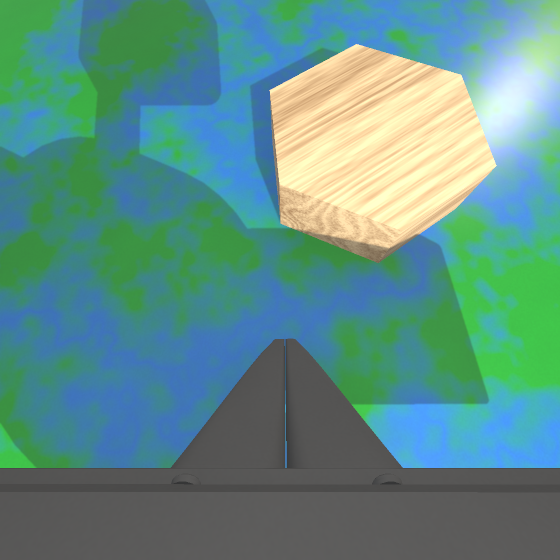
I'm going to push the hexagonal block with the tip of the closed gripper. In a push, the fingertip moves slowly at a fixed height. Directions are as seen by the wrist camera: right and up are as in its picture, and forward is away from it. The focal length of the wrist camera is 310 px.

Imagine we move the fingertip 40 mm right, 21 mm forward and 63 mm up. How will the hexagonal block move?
It slides, and turns counterclockwise by about 15° (seen from above).
